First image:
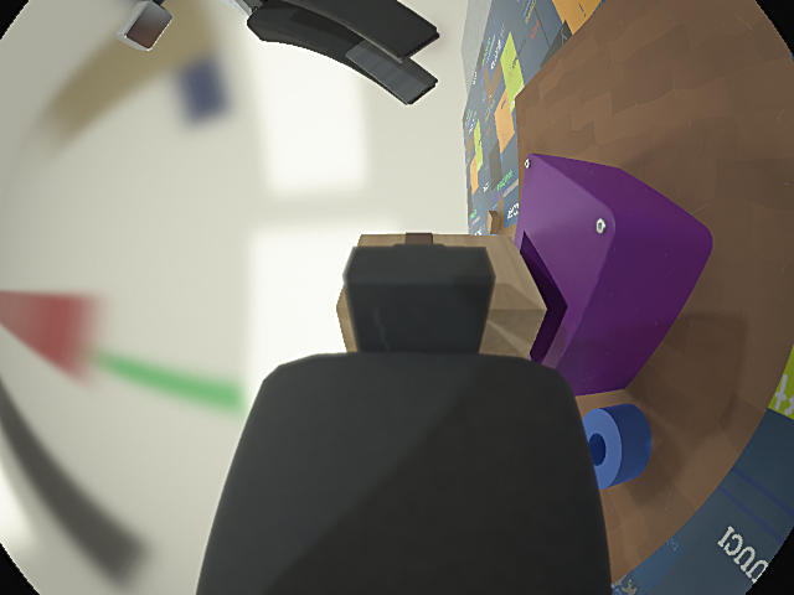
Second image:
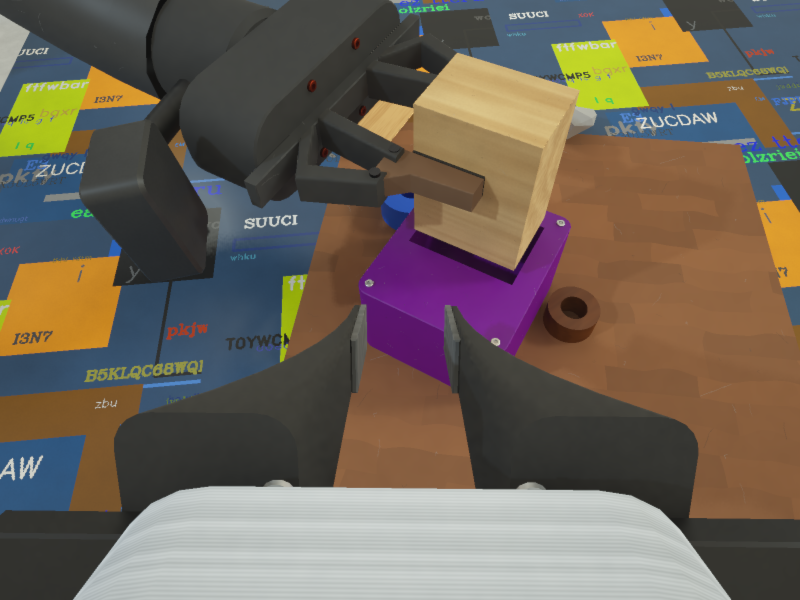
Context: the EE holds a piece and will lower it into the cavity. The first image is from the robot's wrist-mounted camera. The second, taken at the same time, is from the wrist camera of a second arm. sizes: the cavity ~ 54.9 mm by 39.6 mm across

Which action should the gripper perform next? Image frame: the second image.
It's lined up and straight, so guide it straight in.
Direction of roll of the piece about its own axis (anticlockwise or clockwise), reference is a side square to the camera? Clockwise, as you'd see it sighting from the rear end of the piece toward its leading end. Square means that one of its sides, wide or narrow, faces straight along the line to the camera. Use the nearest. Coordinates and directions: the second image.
Clockwise
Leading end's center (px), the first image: [517, 300]
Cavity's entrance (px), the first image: [532, 298]
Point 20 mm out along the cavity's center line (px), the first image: [490, 298]
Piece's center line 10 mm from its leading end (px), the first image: [496, 300]
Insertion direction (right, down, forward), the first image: [1.00, 0.01, -0.09]
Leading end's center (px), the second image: [479, 223]
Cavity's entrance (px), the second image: [476, 234]
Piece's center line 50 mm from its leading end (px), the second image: [490, 142]
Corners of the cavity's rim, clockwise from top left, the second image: [445, 189], [544, 227], [512, 285], [408, 240]
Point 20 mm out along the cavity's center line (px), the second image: [480, 206]
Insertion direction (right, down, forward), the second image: [0.03, 0.55, 0.83]
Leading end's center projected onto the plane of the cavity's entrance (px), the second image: [478, 232]
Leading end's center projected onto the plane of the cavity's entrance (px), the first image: [531, 300]
